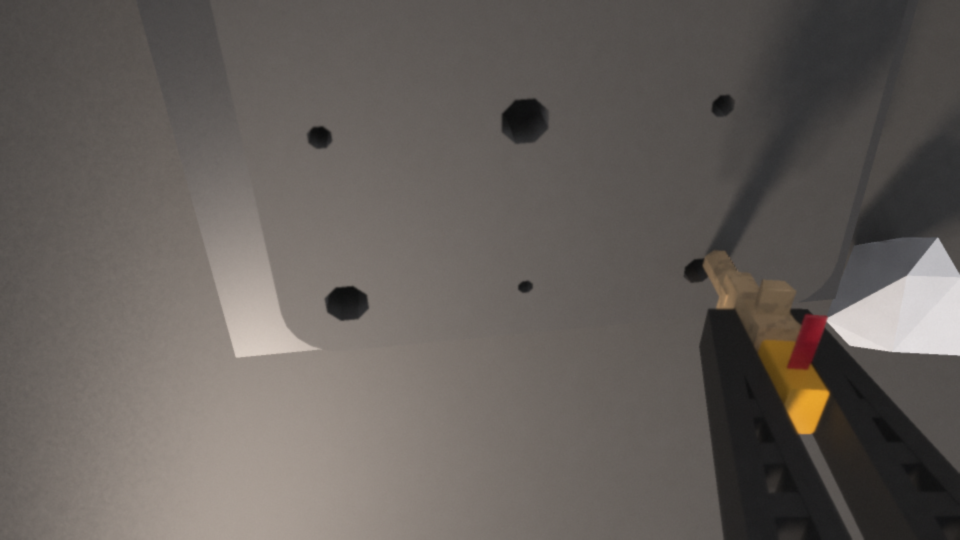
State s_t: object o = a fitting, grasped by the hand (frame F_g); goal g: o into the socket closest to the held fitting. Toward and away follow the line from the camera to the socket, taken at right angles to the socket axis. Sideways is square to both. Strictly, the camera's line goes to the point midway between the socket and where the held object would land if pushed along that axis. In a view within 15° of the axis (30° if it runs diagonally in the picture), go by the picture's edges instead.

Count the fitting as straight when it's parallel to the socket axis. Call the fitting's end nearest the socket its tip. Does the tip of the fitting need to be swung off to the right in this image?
No.
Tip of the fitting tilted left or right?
Right
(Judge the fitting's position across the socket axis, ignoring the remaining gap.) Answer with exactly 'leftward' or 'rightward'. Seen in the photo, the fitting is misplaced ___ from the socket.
rightward
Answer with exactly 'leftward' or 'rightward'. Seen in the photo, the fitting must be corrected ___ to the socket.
leftward
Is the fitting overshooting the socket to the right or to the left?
right
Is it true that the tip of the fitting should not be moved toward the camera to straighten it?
No
